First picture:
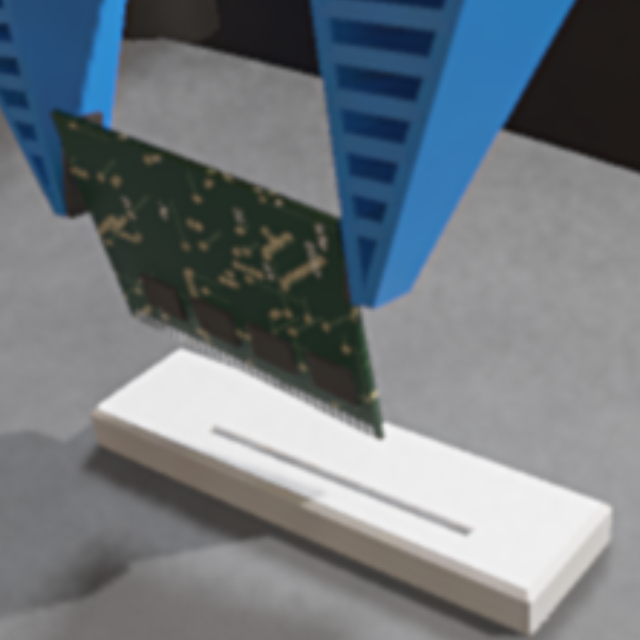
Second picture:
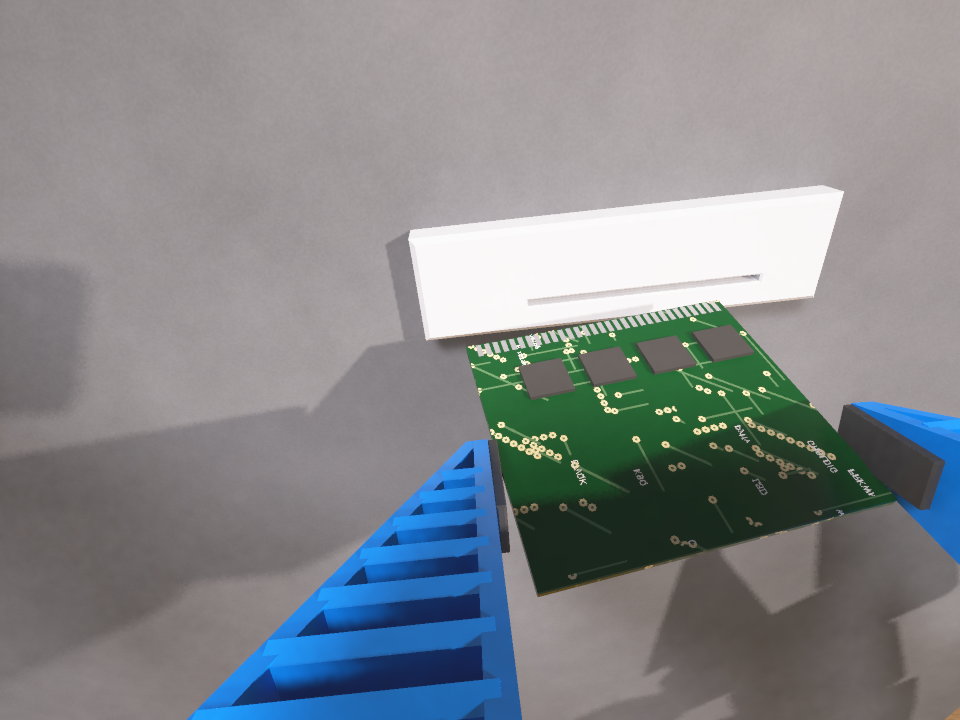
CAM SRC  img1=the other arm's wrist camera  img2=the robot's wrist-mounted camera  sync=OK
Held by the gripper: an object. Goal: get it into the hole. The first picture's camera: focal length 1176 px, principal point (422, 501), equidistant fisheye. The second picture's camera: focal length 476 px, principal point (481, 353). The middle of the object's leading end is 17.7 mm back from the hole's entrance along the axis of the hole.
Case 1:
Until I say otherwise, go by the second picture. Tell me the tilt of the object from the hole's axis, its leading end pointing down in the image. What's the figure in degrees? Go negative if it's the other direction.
-15

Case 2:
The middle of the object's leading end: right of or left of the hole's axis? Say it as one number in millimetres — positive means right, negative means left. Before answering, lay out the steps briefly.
Leading end at (595, 324), hole at (644, 291)
Gap along the axis ≈ 17.7 mm
Pushed straight in, it lands at (578, 295)
Its miss has a component of 65.7 px left
Scale that way ≈ 3.55 px/mm
Offset = 65.7 / 3.55 = 18.5 mm
Answer: -18.5

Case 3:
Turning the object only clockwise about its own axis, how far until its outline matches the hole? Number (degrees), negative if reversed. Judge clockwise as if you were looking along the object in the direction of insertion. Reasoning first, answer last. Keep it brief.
Across its leading end, its midline runs from (470, 347) to (712, 302)
Matched to the hole, that would run from (470, 349) to (712, 300)
So it's rolled about 1° clockwise
Answer: -1

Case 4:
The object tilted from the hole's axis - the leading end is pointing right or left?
Left

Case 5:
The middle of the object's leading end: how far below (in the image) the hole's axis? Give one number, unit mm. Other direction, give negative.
0.8

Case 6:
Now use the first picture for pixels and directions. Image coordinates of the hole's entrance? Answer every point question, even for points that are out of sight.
(329, 476)

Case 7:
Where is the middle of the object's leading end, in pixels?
(250, 373)

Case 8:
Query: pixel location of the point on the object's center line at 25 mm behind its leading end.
(221, 286)

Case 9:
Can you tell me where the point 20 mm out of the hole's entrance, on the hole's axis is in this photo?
(319, 391)

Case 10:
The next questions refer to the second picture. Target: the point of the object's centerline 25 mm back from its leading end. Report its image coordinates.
(642, 403)

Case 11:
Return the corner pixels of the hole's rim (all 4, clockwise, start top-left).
(530, 300), (758, 275), (756, 281), (531, 306)

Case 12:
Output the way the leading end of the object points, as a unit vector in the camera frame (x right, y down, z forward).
[-0.22, -0.70, 0.68]

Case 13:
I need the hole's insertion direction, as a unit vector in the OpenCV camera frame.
[-0.06, -0.51, 0.86]

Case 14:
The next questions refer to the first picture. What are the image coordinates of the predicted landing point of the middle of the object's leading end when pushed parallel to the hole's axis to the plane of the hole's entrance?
(262, 445)

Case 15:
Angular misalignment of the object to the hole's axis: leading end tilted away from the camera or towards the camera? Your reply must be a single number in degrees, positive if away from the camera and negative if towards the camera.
17

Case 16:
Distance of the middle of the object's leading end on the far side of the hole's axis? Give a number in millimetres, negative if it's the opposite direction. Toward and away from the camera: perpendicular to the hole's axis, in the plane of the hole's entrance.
13.7

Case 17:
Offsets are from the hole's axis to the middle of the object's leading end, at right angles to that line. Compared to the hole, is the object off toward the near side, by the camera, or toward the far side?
Toward the far side, 13.7 mm.
